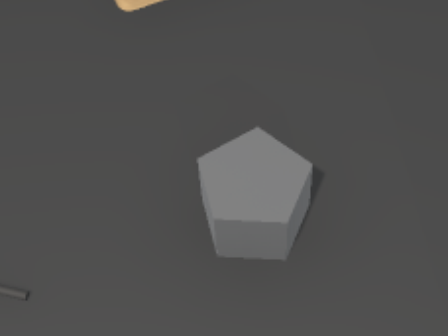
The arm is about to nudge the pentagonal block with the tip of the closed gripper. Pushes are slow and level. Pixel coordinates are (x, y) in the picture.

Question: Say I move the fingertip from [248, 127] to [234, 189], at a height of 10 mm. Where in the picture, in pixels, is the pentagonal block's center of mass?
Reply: [254, 197]

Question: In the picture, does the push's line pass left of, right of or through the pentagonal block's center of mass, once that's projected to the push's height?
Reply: Left of it

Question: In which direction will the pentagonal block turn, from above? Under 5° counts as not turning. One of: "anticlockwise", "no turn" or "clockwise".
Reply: anticlockwise
